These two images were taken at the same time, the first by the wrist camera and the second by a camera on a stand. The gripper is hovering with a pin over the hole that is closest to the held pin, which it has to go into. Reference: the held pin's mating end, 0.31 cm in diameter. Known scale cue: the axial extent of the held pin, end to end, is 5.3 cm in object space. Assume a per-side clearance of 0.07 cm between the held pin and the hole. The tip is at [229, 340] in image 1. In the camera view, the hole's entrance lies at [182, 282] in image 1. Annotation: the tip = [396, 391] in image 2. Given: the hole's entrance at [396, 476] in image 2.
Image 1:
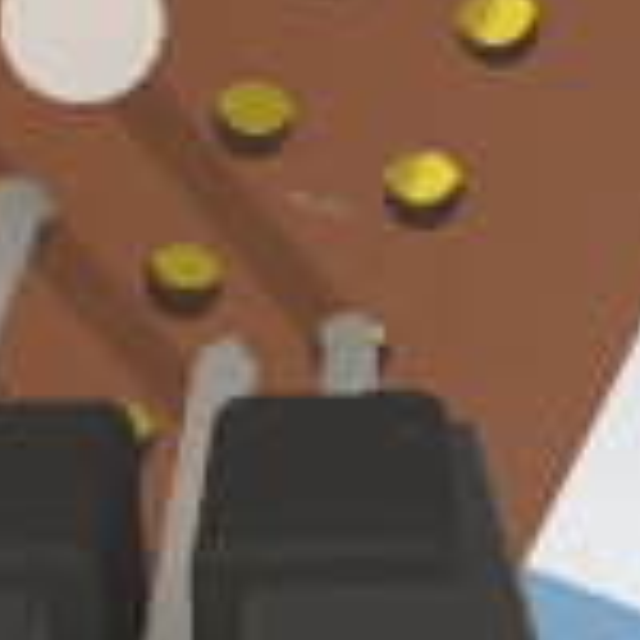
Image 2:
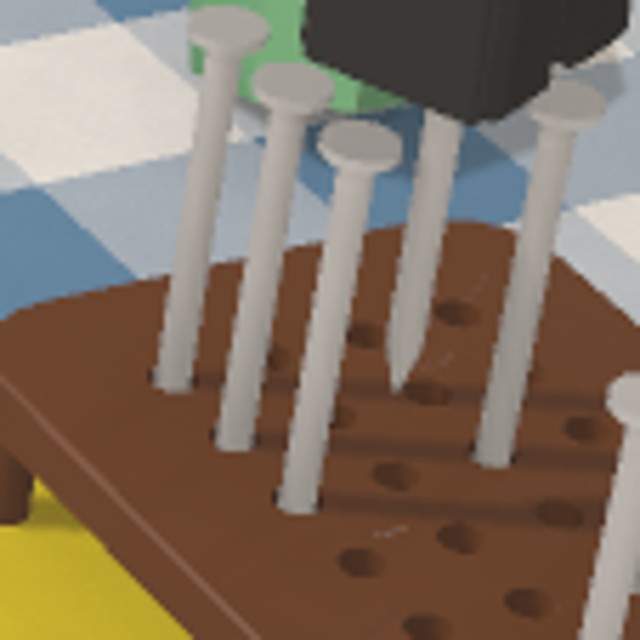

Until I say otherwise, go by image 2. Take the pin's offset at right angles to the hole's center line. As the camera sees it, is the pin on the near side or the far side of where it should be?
the near side
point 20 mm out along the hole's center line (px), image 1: [154, 408]
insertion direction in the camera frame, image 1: [0.00, -0.41, 0.91]
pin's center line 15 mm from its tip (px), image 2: [423, 237]
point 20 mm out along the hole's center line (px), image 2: [434, 277]
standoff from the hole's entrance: 10.1 mm
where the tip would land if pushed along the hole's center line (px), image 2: [377, 490]
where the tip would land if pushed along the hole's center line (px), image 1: [239, 281]
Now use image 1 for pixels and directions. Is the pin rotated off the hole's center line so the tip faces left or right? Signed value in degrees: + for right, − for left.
-0.1
